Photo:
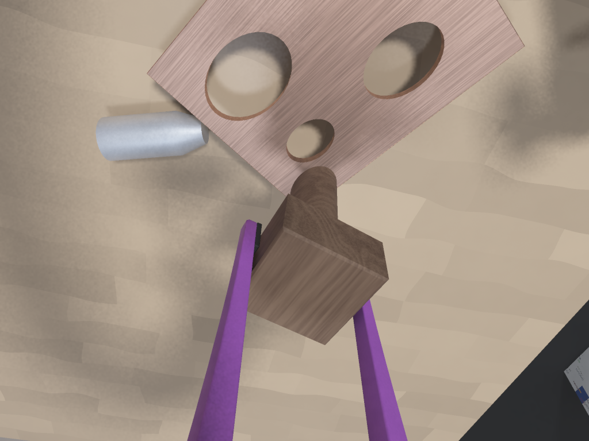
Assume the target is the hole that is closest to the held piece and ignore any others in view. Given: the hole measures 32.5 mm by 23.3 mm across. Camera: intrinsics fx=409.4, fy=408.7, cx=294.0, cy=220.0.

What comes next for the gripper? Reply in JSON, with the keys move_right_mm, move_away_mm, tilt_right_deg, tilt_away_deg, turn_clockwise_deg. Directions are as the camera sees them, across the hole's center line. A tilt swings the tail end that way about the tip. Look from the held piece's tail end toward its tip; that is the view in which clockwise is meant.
{"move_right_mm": -1.5, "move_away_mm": -12.9, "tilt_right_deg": 2, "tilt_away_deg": 2, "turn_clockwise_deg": 17}

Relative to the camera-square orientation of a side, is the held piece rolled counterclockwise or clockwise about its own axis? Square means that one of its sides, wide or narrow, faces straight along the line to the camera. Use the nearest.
clockwise

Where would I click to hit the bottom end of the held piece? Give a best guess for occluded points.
(313, 190)

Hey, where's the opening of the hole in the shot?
(310, 141)

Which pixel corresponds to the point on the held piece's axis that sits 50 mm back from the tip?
(309, 246)

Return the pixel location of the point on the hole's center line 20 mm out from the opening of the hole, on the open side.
(310, 157)

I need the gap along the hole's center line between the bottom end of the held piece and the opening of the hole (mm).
34 mm

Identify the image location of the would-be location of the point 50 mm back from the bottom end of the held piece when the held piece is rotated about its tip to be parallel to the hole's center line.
(313, 250)

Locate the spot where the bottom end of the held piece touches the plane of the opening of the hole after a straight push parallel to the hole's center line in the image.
(312, 160)

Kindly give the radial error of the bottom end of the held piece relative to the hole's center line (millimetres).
13 mm
